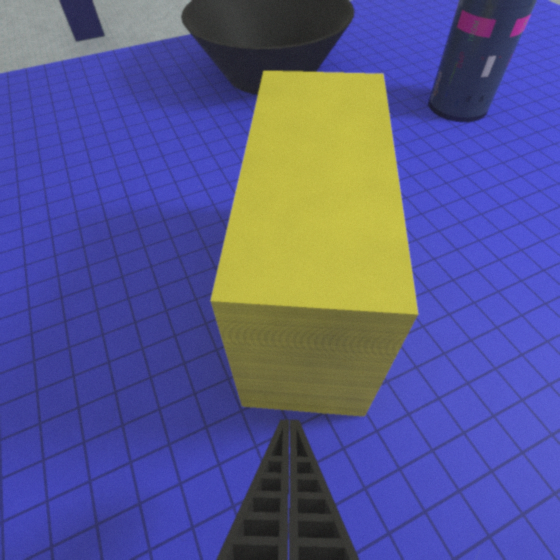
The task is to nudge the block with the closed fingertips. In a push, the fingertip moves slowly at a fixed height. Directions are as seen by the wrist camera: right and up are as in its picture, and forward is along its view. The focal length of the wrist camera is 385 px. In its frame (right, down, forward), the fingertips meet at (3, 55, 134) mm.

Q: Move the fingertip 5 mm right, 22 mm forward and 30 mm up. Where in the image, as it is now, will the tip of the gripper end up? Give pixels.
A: (300, 343)

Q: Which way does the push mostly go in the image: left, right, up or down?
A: up

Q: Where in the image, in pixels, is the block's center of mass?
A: (313, 239)

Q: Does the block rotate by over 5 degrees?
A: No.

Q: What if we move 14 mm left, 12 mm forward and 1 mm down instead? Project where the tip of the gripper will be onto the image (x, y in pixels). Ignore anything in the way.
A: (252, 428)

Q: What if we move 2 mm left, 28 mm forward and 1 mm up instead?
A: (284, 408)

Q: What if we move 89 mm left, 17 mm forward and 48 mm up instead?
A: (61, 298)

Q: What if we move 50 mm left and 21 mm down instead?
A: (147, 498)

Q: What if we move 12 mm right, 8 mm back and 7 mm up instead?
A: (326, 425)

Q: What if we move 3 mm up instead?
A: (289, 430)

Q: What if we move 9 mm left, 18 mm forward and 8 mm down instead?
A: (266, 440)

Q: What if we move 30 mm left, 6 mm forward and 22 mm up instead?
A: (207, 370)
